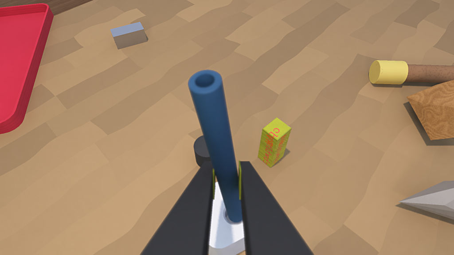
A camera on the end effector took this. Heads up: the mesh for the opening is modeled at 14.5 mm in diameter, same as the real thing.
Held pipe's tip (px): [236, 214]
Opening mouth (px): [235, 213]
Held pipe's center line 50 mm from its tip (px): [228, 182]
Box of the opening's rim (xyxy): [225, 203, 244, 223]
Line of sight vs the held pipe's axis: 21 degrees
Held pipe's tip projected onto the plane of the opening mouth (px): [236, 215]
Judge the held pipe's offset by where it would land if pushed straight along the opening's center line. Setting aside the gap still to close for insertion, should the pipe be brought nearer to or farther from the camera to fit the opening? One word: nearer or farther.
farther
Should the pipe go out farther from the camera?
Yes
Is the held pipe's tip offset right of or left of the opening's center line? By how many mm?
Right, 0.9 mm
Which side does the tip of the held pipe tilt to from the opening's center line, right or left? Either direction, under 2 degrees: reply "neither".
Right
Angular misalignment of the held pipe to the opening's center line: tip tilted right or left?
Right
